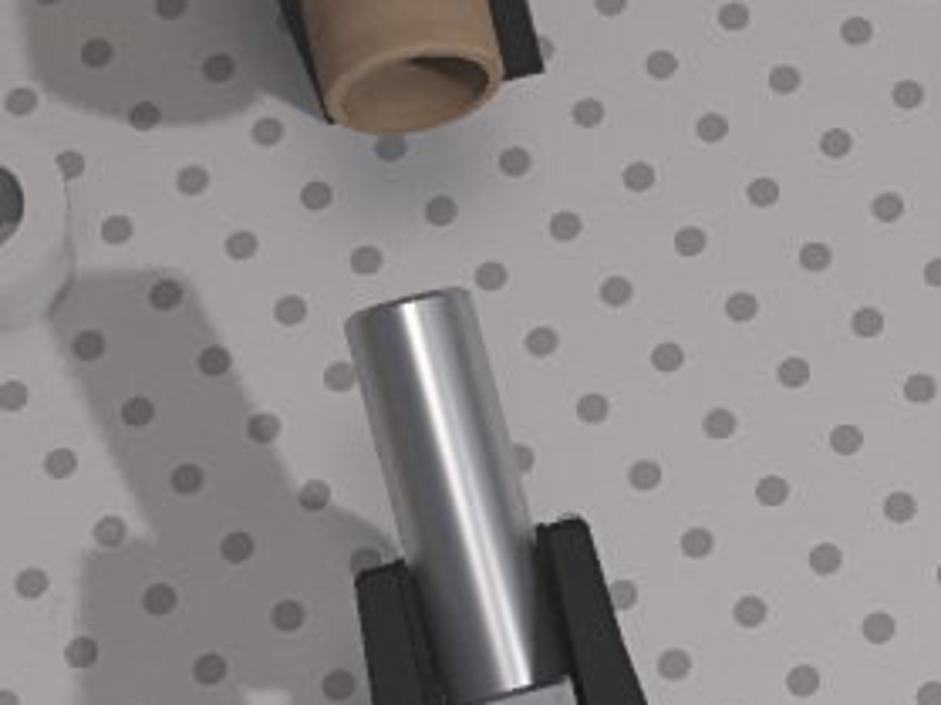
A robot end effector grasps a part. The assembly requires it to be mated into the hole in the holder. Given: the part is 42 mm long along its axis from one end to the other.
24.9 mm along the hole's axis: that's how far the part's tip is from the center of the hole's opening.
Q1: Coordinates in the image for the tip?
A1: [405, 301]

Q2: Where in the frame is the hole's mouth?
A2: [415, 92]

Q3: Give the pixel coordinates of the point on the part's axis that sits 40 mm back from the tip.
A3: [506, 678]

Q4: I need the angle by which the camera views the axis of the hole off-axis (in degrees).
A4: 63°

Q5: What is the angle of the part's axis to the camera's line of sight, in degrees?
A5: 85°

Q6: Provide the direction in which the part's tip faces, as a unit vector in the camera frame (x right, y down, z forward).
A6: [-0.26, -0.97, 0.01]

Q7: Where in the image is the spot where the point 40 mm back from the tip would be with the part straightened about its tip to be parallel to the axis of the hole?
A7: [487, 656]

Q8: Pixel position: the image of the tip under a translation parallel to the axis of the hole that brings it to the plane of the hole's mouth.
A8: [356, 90]

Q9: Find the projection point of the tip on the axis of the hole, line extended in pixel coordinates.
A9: [465, 301]

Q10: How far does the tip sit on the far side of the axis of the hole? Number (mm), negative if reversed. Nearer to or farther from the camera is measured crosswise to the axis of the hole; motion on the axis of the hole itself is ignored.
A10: -3

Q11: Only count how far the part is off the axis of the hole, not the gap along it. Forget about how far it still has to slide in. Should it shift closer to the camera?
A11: No

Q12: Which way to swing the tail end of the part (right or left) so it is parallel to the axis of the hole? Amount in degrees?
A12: Left, 2°

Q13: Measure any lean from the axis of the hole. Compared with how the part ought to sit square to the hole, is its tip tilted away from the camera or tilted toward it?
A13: Toward it

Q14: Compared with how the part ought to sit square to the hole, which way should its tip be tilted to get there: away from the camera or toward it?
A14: Away from the camera

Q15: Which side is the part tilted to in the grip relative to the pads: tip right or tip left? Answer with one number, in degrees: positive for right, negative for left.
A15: -1

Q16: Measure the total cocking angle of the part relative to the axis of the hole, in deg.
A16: 20°

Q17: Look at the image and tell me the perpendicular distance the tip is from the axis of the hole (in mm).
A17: 7 mm
